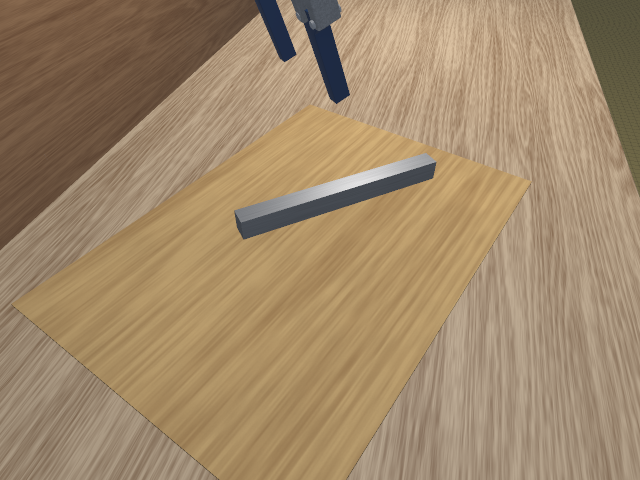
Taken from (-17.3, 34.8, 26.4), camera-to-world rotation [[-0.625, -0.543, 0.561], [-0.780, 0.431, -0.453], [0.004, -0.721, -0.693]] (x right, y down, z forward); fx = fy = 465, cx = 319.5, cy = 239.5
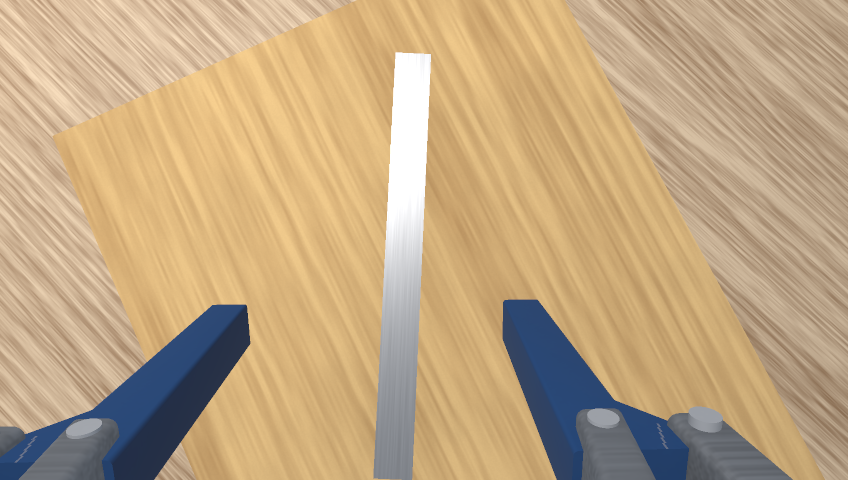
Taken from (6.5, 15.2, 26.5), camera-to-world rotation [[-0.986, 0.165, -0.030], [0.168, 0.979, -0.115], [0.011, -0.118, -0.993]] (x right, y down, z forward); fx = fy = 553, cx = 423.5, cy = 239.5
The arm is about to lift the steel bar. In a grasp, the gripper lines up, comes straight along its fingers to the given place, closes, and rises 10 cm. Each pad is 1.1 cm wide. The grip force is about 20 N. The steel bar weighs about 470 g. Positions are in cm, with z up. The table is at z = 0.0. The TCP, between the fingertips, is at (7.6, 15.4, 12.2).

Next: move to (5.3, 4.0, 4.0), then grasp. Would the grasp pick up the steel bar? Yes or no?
No

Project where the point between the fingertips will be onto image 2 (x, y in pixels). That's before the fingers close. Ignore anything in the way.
(401, 42)

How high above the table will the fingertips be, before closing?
4.0 cm

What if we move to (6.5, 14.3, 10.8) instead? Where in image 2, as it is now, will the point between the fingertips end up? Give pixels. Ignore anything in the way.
(412, 273)

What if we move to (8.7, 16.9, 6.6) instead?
(364, 365)

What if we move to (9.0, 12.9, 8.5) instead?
(329, 249)

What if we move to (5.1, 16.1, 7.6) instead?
(463, 325)

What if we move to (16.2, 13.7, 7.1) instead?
(133, 309)

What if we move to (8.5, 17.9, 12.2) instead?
(358, 428)

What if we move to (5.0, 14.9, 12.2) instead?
(472, 287)
